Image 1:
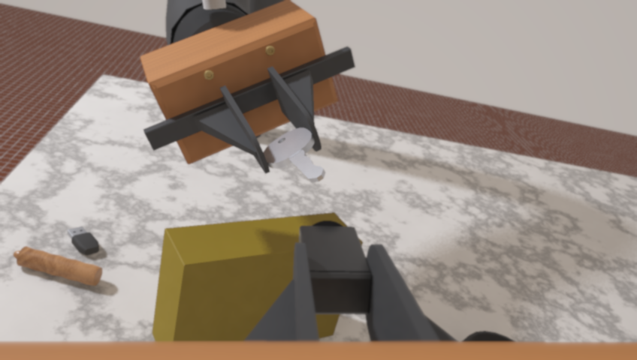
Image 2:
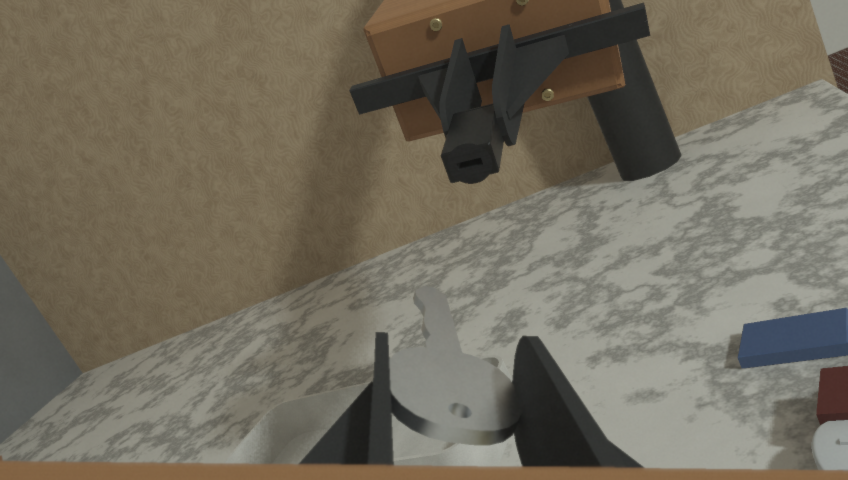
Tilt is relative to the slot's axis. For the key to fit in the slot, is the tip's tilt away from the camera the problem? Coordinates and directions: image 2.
Yes
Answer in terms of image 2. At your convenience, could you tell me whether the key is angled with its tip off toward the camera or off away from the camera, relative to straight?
Away
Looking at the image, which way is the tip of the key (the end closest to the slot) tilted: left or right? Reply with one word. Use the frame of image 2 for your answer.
left
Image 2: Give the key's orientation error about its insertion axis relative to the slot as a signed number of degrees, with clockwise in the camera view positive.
32.8°
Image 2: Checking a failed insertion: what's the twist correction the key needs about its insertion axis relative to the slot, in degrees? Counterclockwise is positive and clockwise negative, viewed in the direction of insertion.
32.8°
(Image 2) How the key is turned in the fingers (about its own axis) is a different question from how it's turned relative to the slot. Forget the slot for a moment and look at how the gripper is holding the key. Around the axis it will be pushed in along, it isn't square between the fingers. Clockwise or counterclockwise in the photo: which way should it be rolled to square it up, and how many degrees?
counterclockwise, 10.4 degrees
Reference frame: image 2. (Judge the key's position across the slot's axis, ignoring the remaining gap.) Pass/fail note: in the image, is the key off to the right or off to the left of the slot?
Off to the left
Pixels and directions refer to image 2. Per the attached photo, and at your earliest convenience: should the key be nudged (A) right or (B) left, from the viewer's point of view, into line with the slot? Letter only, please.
A
